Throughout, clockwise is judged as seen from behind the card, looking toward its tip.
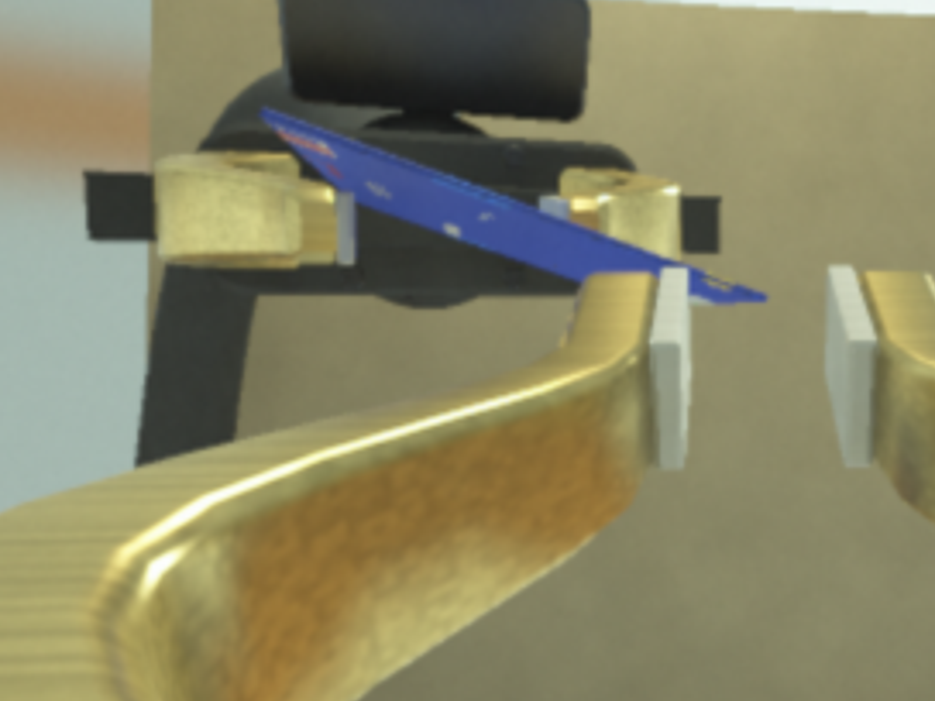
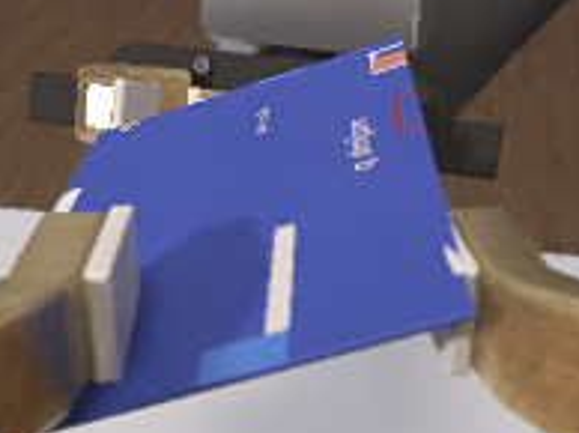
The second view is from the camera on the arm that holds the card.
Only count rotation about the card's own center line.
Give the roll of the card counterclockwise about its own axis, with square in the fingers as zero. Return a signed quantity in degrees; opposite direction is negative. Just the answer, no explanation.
19

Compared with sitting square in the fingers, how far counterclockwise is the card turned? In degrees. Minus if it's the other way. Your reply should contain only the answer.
19
